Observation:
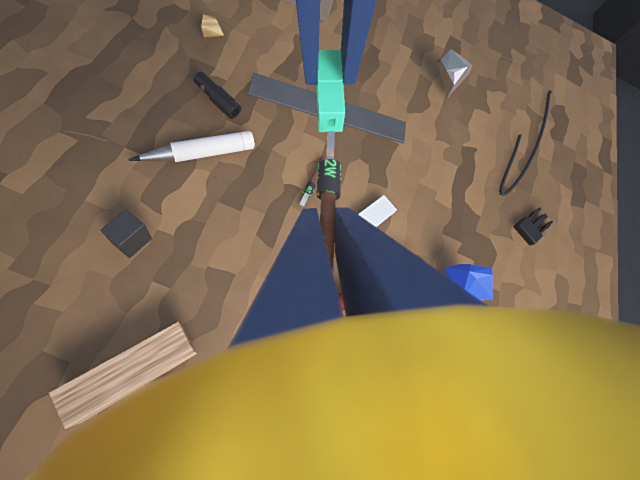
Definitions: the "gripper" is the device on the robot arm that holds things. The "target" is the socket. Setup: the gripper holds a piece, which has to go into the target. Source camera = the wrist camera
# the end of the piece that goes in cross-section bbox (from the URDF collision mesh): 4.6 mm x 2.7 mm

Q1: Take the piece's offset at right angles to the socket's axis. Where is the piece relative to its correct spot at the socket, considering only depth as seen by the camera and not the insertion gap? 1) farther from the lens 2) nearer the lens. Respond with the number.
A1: 2
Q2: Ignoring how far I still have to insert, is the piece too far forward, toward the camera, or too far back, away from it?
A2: It's too far forward.
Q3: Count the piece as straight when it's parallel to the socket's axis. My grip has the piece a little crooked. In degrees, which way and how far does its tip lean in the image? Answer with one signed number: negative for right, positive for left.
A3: -5°
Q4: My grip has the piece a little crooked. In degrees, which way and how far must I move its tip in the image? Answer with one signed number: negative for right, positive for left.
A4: 5°
